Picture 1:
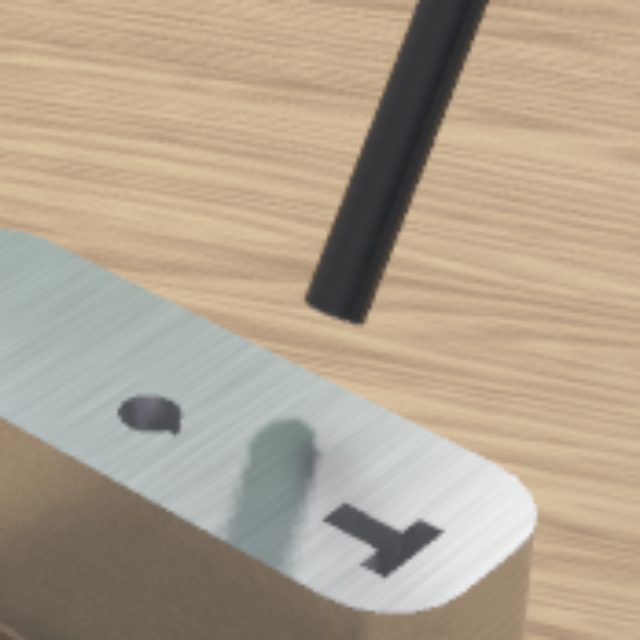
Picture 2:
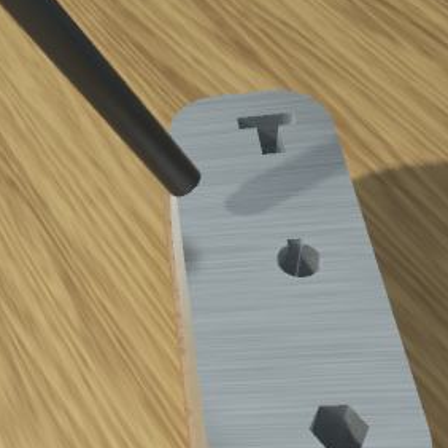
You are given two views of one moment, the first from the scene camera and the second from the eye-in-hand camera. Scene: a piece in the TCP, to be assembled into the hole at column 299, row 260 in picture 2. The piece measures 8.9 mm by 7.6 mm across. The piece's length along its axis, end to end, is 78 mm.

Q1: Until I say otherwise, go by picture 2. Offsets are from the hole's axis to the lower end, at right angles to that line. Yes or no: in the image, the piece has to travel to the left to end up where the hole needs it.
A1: No
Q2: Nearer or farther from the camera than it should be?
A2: farther
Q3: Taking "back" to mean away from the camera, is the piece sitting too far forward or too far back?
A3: too far back
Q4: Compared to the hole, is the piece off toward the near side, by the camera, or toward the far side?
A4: Toward the far side, 8.7 mm.
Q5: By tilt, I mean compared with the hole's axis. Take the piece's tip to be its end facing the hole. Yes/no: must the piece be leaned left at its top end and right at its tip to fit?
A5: no
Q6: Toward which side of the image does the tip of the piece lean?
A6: Right
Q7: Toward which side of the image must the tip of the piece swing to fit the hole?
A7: Left
